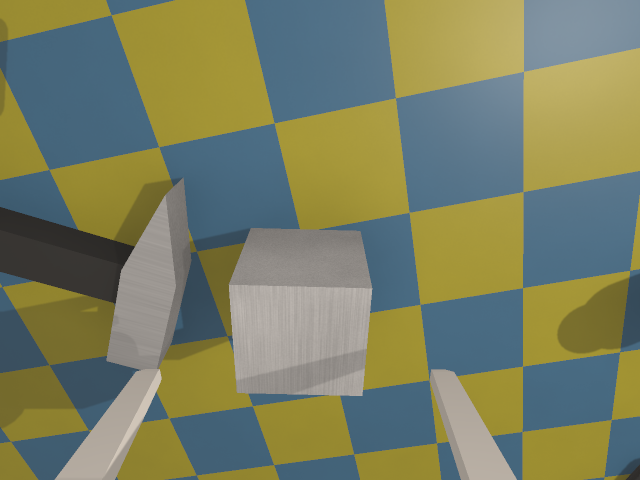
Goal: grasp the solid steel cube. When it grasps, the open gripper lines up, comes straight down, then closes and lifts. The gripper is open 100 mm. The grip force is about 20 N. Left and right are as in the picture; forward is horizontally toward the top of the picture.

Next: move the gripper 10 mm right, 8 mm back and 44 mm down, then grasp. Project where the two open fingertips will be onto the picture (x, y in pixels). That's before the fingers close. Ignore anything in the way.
(217, 321) and (428, 322)

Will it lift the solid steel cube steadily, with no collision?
Yes

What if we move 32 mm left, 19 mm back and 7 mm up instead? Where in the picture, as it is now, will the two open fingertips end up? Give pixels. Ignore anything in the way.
(76, 425) and (343, 426)

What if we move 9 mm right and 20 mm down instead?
(198, 338) and (439, 339)

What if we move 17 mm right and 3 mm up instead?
(204, 380) and (479, 380)

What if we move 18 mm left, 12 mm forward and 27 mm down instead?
(137, 304) and (376, 304)

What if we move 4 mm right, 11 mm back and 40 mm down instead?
(201, 330) and (415, 330)
